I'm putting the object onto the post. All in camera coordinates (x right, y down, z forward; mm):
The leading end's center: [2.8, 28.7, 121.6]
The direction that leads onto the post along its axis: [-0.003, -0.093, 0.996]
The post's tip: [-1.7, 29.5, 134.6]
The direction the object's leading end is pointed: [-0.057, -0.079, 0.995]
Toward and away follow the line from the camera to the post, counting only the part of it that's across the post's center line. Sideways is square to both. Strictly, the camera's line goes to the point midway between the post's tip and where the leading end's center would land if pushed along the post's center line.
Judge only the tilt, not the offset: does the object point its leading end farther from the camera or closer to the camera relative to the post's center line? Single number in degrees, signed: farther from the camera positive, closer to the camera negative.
1
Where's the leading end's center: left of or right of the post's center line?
right
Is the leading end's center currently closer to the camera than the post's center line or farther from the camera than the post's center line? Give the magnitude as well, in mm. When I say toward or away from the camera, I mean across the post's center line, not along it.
closer, 1.9 mm
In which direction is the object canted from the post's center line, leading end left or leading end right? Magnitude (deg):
left, 3 degrees
